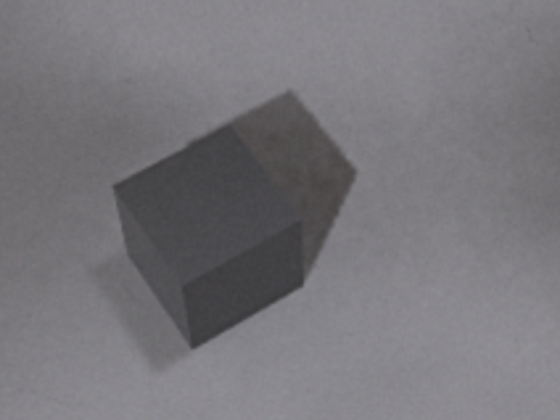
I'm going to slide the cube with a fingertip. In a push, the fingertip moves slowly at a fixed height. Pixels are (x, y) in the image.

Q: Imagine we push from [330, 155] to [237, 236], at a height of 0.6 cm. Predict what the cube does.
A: It slides along with almost no turn.
